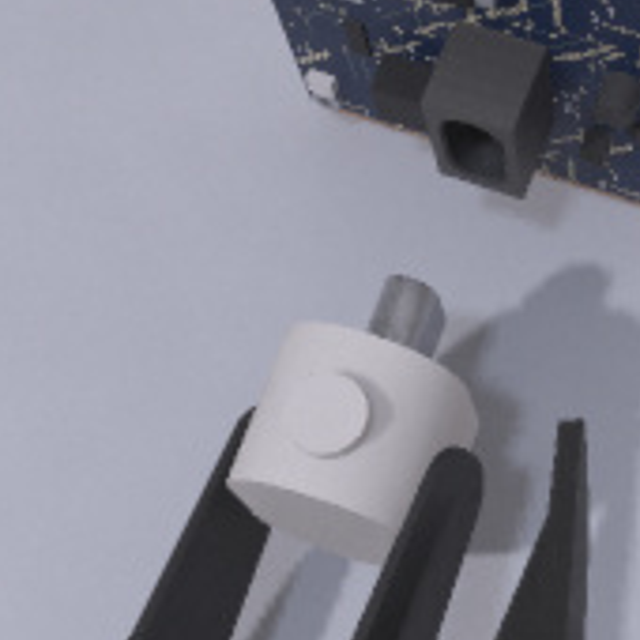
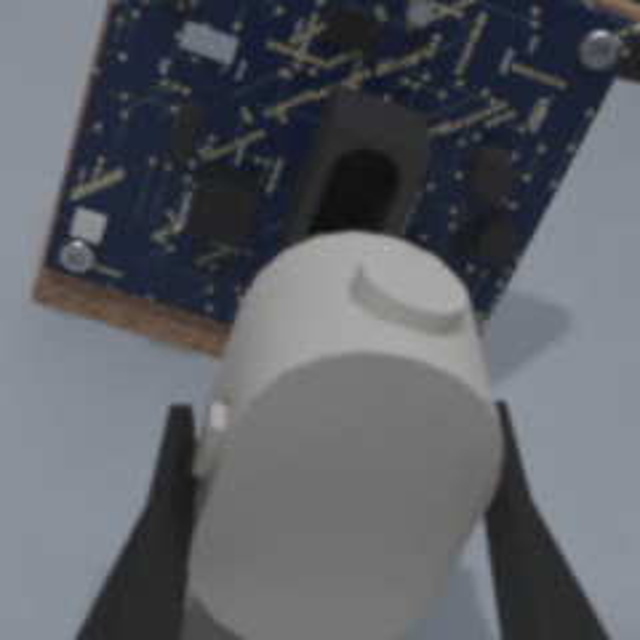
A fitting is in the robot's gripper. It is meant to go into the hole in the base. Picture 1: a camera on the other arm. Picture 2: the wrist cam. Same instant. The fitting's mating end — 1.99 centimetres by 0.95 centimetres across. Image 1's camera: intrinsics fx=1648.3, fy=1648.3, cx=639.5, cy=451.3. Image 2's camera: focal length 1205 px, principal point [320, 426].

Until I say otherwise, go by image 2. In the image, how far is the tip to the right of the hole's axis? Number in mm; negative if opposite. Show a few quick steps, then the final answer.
Tip at [330, 325], hole at [352, 211]
Gap along the axis ≈ 26.1 mm
Pushed straight in, it lands at [330, 243]
Its miss has a component of 22.8 px to the left
Scale that way ≈ 6.16 px/mm
Offset = 22.8 / 6.16 = 3.7 mm
Answer: -3.7
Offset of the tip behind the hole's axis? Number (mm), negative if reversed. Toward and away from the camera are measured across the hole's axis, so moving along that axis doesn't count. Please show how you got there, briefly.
Image 2: tip at [330, 325], hole at [352, 211]
Image 1: tip at [417, 298], hole at [474, 153]
Let g be the gap along the axis, d the offset away from image 2's camera, and s the offset to the right in image 2
s ≈ -3.7 mm
In image 2 it looks 16.3 mm out along the axis: 0.43 g + 0.9 d + 0.02 s = 16.3
In image 1 it looks 26.7 mm out along the axis: 0.92 g + 0.31 d - 0.23 s = 26.7
Solving: g = 26.2 mm, d = 5.7 mm
Answer: 5.7
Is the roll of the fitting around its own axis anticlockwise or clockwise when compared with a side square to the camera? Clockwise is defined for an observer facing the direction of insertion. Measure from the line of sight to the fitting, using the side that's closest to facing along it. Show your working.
Across its tip, its midline runs from [301, 317] to [359, 333]
Square to the camera, that would run from [300, 327] to [361, 324]
So it's rolled about 22° clockwise
Answer: clockwise
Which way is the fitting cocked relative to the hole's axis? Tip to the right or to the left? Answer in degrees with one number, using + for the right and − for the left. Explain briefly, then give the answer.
Tip at [330, 325]
30 mm back along its center line: [337, 450]
If it were straight, that would be at [331, 448]
The difference has a component of 6.0 px to the right
At about 7.93 px/mm, that's 6.0 / 7.93 = 0.8 mm
Its tail end leans asin(0.8 / 30) = 2° that way, so its tip points to the left
Answer: -2
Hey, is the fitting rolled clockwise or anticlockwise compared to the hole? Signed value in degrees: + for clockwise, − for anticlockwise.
-1
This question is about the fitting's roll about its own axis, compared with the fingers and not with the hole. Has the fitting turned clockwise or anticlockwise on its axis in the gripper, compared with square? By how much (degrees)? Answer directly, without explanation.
clockwise, 20°
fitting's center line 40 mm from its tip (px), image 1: [337, 512]
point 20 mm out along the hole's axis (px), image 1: [432, 254]
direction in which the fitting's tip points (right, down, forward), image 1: [0.30, -0.92, 0.27]
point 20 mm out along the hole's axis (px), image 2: [355, 271]
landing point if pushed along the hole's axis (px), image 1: [470, 168]
